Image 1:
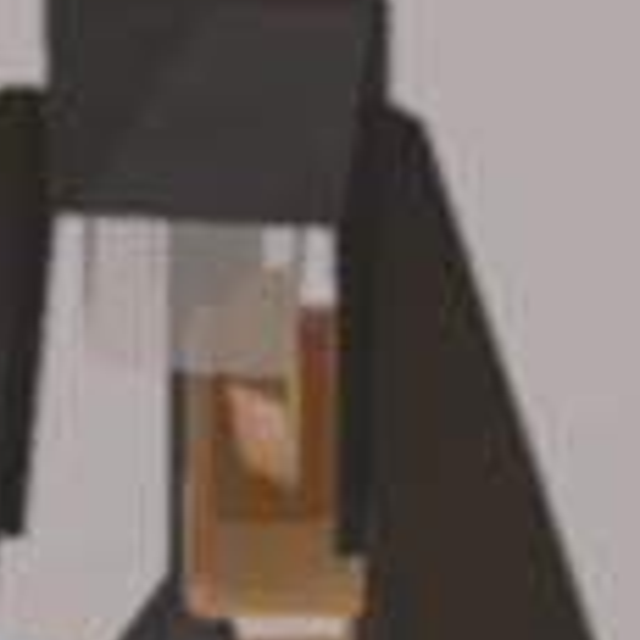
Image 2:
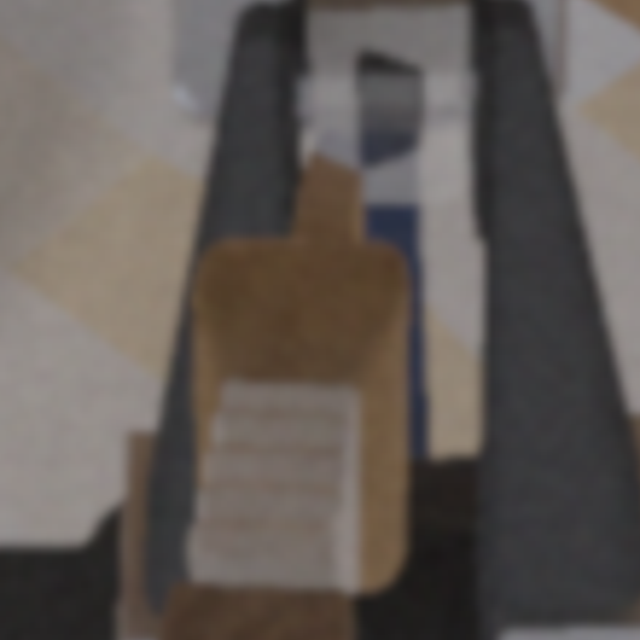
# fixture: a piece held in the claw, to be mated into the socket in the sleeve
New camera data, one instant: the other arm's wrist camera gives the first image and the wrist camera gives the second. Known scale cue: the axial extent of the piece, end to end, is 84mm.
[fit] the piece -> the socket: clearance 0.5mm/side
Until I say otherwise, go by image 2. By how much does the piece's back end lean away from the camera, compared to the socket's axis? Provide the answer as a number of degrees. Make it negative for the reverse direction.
-8
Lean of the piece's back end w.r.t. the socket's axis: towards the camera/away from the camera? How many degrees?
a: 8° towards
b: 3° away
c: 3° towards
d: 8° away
a
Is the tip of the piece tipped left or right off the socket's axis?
right
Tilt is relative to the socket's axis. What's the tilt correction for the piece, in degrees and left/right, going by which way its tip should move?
5° left
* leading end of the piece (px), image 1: (258,334)
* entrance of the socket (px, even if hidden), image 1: (194,236)
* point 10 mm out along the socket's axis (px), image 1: (191,315)
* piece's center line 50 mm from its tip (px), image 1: (288,541)
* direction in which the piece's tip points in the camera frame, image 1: [-0.08, -0.51, -0.86]
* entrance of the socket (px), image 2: (390,109)
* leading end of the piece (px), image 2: (335,209)
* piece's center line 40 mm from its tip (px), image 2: (282,534)
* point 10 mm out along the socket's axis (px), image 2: (395,188)
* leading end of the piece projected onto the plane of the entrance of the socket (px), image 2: (333,109)
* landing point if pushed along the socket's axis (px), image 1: (267,237)
